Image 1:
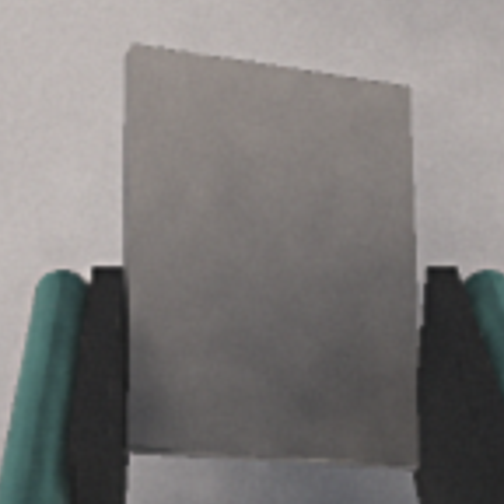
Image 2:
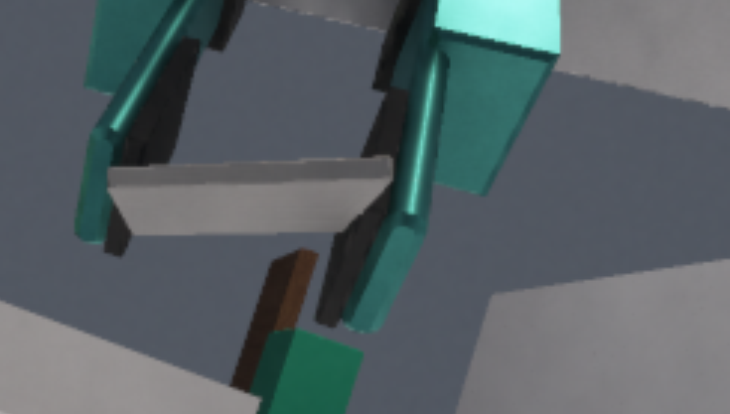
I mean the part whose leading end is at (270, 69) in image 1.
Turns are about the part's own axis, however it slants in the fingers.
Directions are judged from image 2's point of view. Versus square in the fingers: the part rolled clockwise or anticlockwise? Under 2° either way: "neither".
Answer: Anticlockwise
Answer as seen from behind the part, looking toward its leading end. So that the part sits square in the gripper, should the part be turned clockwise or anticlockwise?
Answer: Anticlockwise
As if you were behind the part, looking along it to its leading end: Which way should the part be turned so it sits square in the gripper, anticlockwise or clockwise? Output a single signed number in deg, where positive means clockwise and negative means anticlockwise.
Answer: -20
